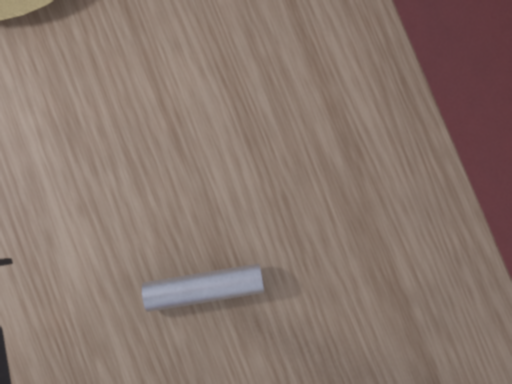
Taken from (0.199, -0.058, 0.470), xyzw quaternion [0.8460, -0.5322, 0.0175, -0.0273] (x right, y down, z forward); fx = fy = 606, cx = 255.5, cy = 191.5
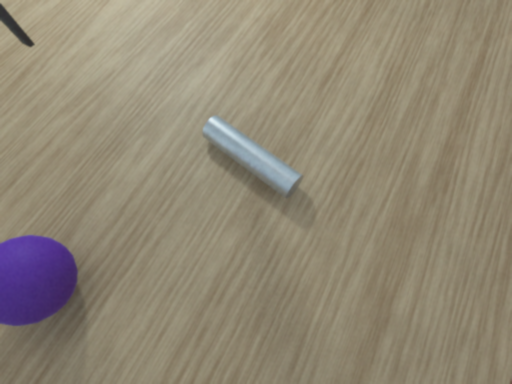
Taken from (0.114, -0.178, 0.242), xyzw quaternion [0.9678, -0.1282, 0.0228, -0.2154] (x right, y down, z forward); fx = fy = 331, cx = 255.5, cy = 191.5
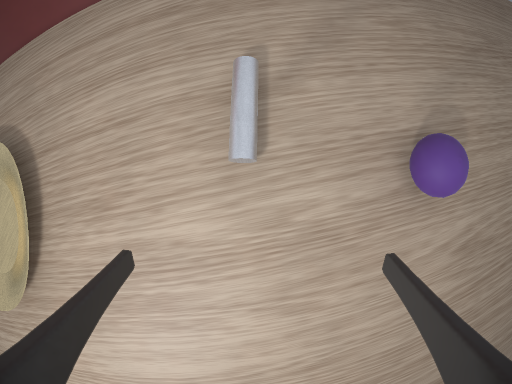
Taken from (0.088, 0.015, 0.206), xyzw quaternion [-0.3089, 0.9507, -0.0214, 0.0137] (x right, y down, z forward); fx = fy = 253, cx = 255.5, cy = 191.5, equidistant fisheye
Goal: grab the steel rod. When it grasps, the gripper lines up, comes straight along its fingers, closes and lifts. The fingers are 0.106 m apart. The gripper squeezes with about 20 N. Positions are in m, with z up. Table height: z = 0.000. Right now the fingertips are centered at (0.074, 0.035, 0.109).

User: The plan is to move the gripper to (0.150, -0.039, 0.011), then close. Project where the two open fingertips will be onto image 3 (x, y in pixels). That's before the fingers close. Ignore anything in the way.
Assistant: (175, 108) and (301, 107)

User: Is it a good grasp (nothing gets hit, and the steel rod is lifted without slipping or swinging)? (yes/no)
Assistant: yes
